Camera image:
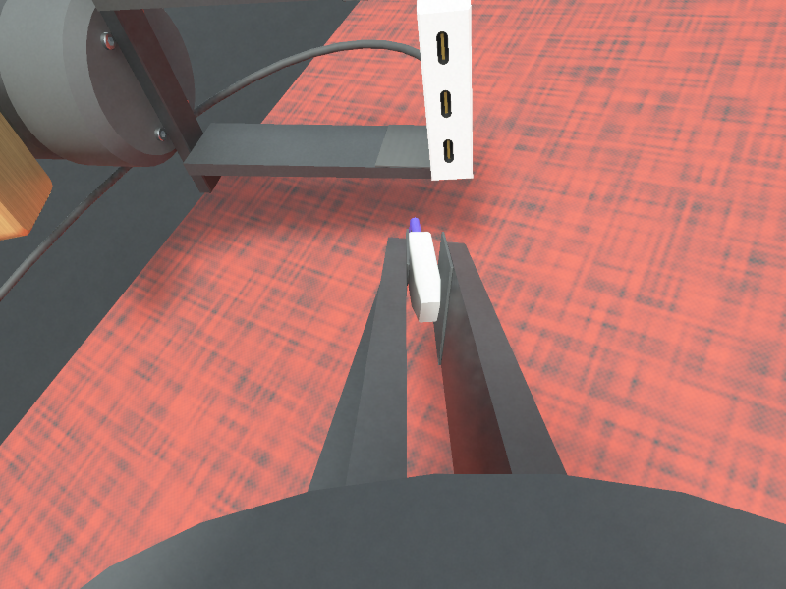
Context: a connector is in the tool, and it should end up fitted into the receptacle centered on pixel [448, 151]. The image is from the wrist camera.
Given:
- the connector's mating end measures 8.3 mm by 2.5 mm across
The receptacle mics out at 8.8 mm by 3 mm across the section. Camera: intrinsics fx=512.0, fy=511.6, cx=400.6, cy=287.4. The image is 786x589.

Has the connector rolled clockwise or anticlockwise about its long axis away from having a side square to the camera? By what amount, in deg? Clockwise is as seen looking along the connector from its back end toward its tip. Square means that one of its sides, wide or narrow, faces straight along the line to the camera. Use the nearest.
clockwise, 13°
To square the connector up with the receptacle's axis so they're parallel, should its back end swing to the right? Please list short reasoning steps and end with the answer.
Tip at (413, 228)
20 mm back along its center line: (423, 281)
If it were straight, that would be at (410, 283)
The difference has a component of 13.3 px to the right
At about 3.9 px/mm, that's 13.3 / 3.9 = 3.4 mm
Its back end leans asin(3.4 / 20) = 10° that way, so its tip points to the left
Answer: no
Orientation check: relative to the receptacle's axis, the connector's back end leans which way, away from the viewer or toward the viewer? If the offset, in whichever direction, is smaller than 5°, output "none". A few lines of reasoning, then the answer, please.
Tip at (413, 228)
20 mm back along its center line: (423, 281)
If it were straight, that would be at (410, 283)
The difference has a component of 1.1 px toward the viewer
At about 2.44 px/mm, that's 1.1 / 2.44 = 0.5 mm
Its back end leans asin(0.5 / 20) = 1° that way, so its tip points away from the viewer
Answer: none
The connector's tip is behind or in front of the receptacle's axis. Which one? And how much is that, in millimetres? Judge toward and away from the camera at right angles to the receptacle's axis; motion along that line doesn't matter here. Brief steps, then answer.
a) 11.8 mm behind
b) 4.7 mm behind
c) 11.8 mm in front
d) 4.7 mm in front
Tip at (413, 228), receptacle at (448, 151)
Gap along the axis ≈ 28.7 mm
Pushed straight in, it lands at (417, 163)
Its miss has a component of 12.3 px away from the viewer
Scale that way ≈ 2.63 px/mm
Offset = 12.3 / 2.63 = 4.7 mm
Answer: b
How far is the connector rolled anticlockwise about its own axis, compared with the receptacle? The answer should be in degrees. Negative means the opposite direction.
-11
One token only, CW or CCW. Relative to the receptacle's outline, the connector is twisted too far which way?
CW
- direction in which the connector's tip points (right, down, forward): [-0.11, -0.76, 0.63]
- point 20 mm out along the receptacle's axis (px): (448, 195)
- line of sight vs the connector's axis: 44°
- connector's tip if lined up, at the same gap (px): (448, 216)
